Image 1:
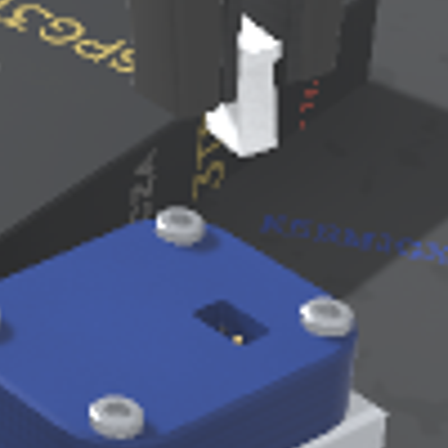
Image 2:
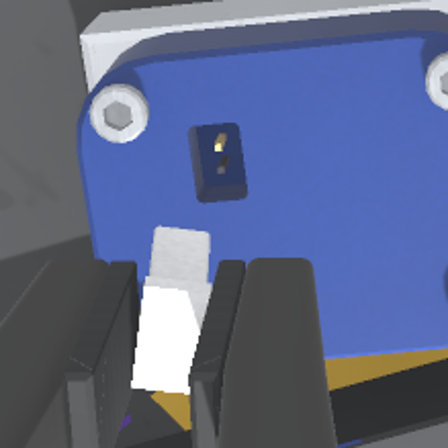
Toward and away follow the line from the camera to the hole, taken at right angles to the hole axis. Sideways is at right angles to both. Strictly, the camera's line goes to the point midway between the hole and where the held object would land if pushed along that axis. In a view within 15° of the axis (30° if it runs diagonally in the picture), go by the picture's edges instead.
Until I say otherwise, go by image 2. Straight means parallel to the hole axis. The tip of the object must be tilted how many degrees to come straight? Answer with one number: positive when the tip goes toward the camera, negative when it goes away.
-2°
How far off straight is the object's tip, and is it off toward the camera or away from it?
2°, toward the camera
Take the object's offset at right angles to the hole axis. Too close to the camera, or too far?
Too far.
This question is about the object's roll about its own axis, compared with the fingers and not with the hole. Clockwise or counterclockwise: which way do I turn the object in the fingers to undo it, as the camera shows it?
counterclockwise
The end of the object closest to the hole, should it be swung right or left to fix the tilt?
It should be swung right.
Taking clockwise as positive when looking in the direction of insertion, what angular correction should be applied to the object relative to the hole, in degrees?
-15°
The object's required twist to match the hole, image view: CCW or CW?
CCW
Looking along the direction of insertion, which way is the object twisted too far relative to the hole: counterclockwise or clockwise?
clockwise
